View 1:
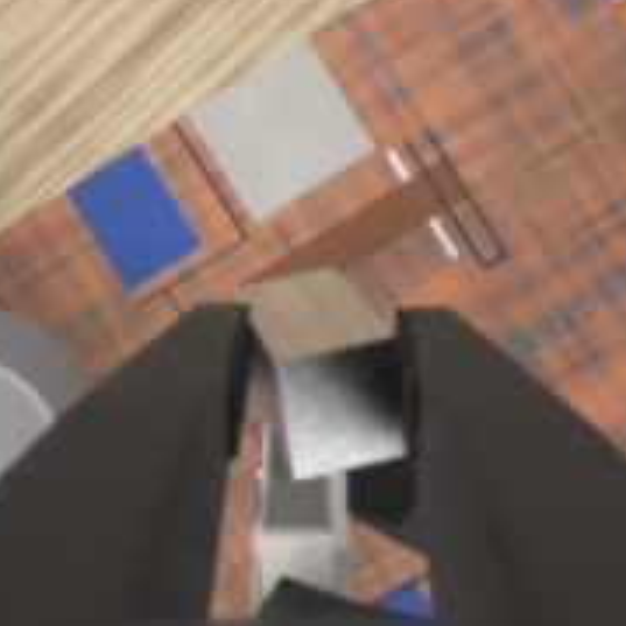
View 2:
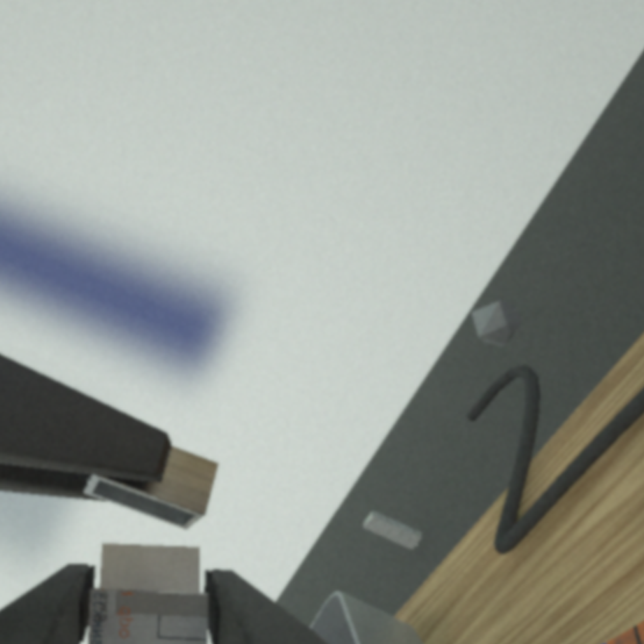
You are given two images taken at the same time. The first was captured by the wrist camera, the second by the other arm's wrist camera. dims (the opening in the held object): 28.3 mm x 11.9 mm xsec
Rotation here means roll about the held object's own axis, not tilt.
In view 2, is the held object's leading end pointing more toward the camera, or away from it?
toward

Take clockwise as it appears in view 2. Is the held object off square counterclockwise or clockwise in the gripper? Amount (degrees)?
clockwise, 14 degrees

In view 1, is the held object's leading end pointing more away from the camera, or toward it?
away
